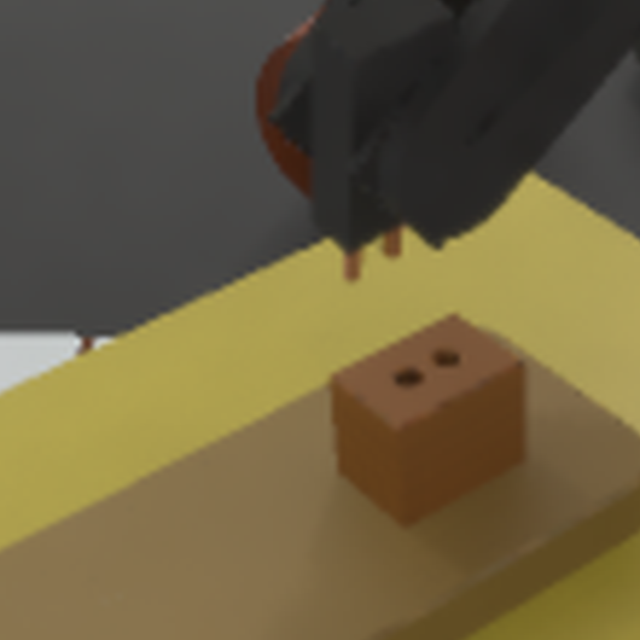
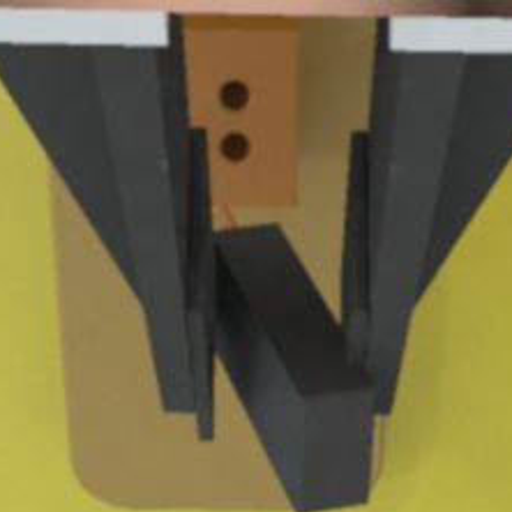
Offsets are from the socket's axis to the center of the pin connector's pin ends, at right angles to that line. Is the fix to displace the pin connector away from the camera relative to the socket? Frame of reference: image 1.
Yes
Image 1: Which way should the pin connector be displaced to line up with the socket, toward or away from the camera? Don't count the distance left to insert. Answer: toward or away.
away
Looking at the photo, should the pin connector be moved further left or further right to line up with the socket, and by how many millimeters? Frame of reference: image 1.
Further right, 5 mm
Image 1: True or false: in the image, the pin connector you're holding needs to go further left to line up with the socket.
False
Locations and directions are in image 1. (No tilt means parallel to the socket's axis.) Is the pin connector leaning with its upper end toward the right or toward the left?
Its upper end is leaning toward the right.
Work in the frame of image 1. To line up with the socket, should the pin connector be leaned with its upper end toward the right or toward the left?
Its upper end should be leaned toward the left.
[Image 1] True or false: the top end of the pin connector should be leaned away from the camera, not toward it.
True
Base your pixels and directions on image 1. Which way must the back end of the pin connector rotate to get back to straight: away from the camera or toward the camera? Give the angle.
Away from the camera, 17.2°
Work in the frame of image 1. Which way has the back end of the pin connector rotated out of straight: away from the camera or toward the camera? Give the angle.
Toward the camera, 17.2°
